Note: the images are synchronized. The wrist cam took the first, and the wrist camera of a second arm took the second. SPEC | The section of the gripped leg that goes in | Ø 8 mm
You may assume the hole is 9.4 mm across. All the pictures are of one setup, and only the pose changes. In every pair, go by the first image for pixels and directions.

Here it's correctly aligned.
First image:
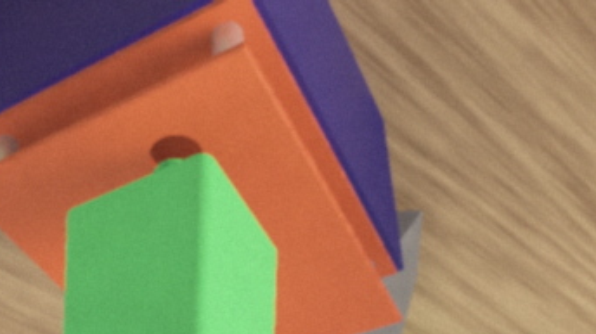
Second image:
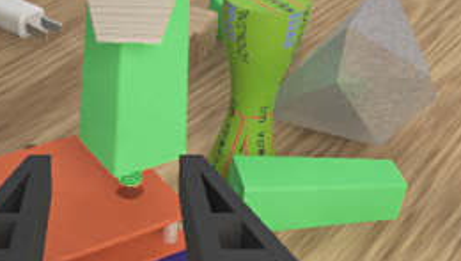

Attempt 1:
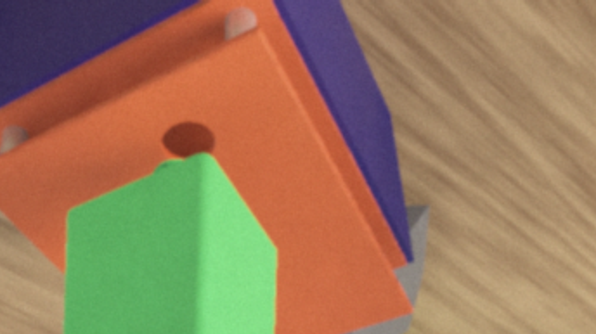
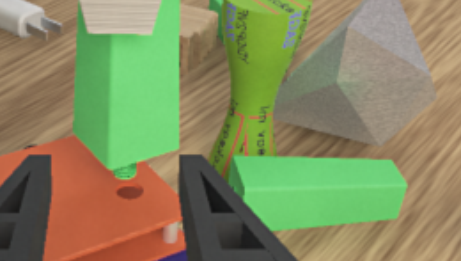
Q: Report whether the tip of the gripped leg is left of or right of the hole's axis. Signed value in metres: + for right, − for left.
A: -0.002
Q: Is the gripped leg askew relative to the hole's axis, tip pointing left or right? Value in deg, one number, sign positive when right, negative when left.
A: 0
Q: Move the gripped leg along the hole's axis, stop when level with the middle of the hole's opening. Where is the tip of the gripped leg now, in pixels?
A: [175, 151]

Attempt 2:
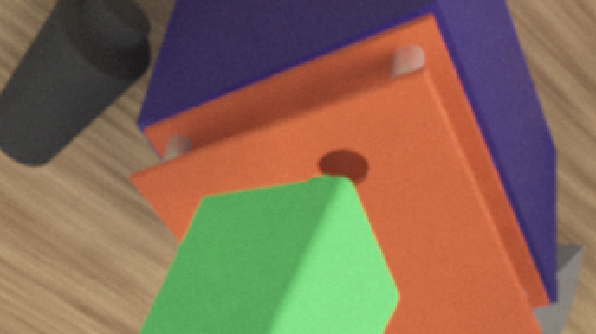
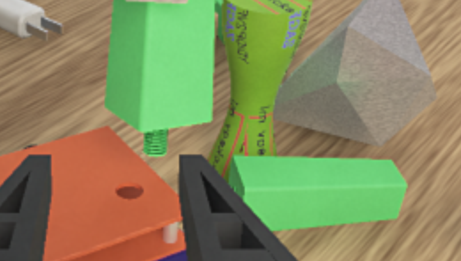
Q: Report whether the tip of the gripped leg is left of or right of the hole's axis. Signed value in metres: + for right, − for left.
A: -0.002
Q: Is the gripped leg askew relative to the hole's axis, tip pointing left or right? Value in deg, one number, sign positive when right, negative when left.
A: +12
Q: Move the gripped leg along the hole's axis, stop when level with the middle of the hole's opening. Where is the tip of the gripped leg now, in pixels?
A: [336, 134]

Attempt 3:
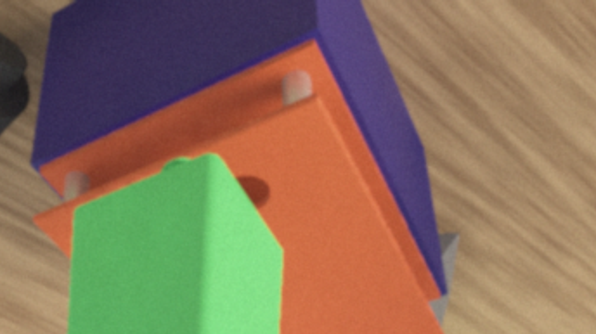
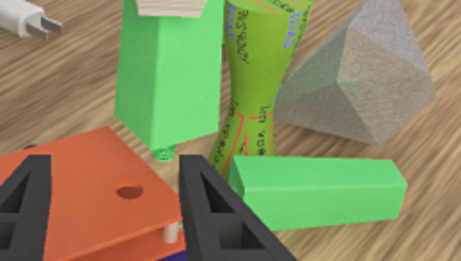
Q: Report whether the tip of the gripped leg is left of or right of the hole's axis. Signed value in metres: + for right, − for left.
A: -0.011
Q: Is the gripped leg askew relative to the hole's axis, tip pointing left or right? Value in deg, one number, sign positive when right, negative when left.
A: +1
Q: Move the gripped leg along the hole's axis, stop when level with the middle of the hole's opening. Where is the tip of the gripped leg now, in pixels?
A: [183, 146]
